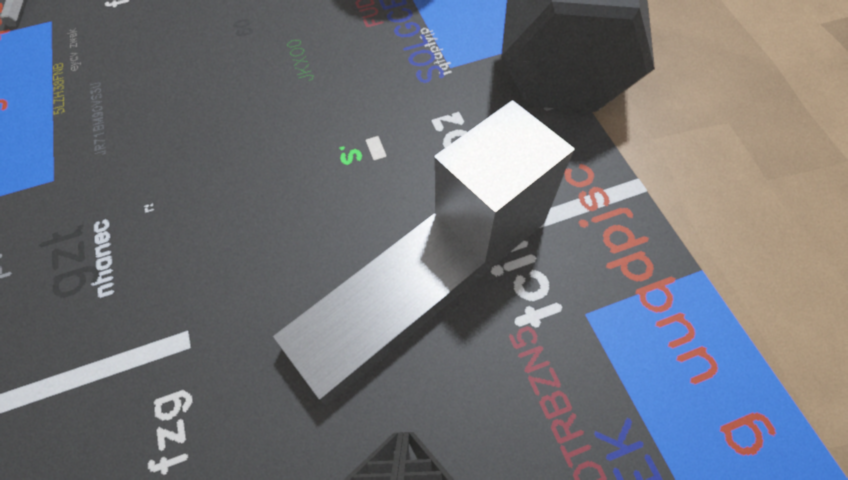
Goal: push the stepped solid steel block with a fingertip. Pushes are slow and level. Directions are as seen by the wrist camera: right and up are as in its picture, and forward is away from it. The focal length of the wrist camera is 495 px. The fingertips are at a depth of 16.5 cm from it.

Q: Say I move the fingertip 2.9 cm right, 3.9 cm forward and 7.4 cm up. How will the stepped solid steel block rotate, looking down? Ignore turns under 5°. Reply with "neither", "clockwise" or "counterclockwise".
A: neither
